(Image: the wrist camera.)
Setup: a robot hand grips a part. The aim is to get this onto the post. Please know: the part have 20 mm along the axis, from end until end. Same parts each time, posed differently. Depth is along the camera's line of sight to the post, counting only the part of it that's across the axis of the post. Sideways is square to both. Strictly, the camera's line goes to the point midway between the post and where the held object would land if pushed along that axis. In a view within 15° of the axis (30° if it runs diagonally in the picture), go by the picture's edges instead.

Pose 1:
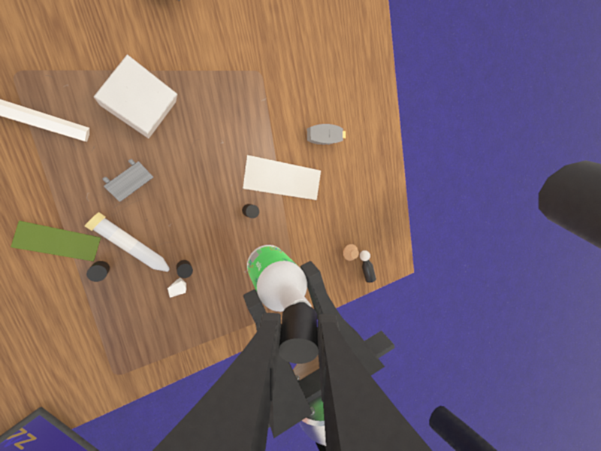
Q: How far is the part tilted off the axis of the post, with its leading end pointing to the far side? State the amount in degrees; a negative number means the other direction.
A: -9
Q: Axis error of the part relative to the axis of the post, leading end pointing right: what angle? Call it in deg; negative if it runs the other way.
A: 27
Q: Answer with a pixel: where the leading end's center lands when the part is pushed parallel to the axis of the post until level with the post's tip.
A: (296, 311)

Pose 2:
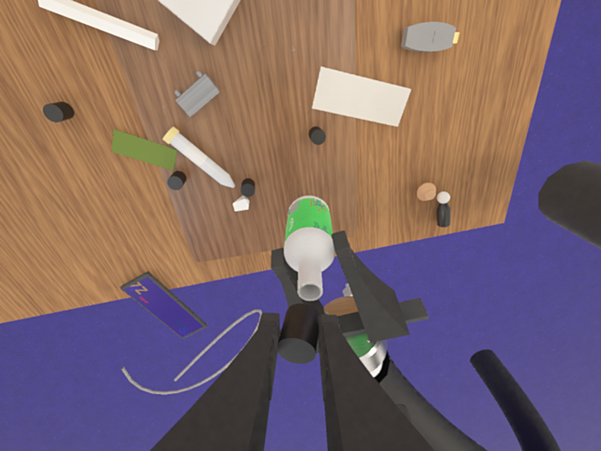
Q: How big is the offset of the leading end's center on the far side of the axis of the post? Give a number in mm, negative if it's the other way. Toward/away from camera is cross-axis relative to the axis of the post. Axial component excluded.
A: 7.2
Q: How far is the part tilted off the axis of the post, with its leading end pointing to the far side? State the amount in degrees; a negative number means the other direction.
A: 0
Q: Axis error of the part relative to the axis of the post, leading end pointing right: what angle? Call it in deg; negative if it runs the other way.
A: 9
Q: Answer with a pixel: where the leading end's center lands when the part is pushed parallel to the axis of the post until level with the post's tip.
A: (303, 302)

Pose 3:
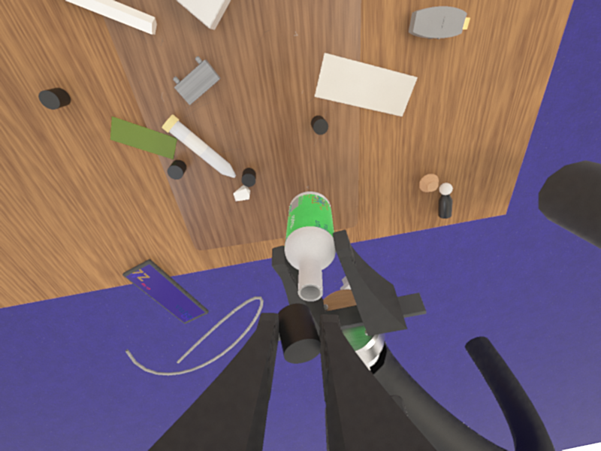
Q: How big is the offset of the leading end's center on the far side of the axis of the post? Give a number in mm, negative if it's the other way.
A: 4.7
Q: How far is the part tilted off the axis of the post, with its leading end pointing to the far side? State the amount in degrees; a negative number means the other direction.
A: 0
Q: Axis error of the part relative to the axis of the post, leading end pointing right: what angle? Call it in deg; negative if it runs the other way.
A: -15
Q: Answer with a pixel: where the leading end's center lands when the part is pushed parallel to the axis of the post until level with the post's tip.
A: (294, 298)

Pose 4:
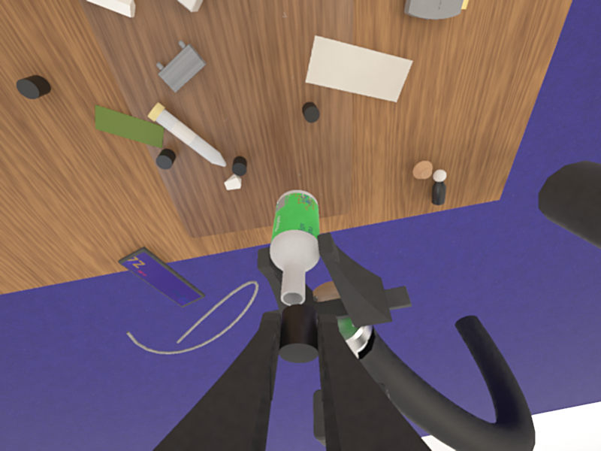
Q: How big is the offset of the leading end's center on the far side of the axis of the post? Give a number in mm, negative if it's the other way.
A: -2.6
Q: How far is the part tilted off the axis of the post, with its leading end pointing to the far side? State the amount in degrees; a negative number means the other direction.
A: 0
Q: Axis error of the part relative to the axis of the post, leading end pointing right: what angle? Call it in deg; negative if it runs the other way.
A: 0
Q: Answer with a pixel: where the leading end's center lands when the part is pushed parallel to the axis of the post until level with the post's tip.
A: (299, 296)

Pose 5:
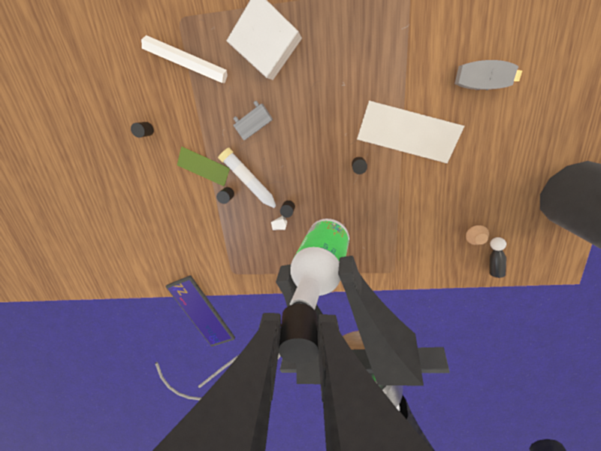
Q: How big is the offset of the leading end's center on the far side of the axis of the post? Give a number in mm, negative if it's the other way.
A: 0.4
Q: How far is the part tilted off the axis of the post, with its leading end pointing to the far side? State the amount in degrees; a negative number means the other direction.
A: -2
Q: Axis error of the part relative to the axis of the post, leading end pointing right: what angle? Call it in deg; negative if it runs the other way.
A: -15
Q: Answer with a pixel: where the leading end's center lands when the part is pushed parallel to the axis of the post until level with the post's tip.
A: (301, 310)

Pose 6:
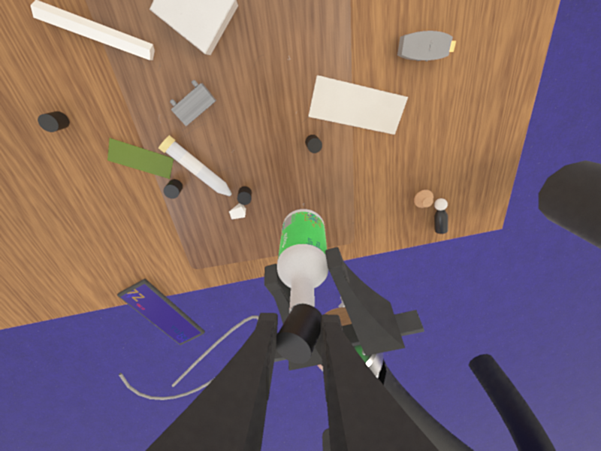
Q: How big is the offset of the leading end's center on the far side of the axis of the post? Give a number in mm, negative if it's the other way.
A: -0.2
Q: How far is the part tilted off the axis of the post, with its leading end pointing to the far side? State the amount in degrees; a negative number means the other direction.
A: 6
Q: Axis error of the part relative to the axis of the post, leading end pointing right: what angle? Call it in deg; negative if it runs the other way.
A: 20
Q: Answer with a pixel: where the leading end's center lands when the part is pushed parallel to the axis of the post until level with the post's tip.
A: (307, 312)

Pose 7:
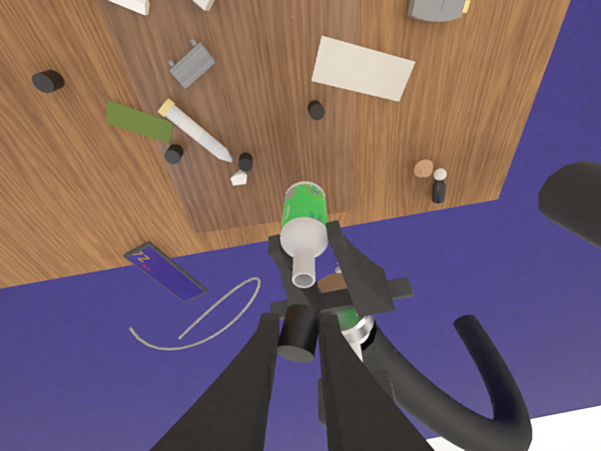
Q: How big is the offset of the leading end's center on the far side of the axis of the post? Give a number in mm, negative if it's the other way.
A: -1.6
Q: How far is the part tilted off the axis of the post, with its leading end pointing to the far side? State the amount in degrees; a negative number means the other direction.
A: -7
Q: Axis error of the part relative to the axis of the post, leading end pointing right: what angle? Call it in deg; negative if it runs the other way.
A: 11
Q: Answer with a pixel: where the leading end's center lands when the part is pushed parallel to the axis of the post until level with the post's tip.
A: (304, 278)

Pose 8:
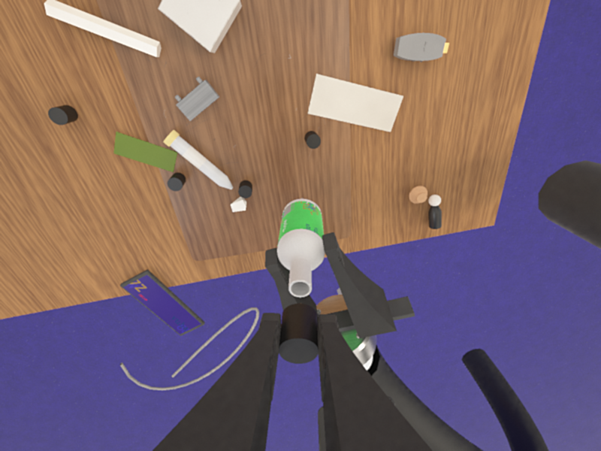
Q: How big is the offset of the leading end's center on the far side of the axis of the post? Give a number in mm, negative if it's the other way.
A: 0.0
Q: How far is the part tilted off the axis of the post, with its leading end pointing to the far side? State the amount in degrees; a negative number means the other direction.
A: 0
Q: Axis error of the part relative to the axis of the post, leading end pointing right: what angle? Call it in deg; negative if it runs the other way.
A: 0
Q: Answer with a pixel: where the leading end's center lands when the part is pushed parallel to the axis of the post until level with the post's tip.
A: (300, 288)
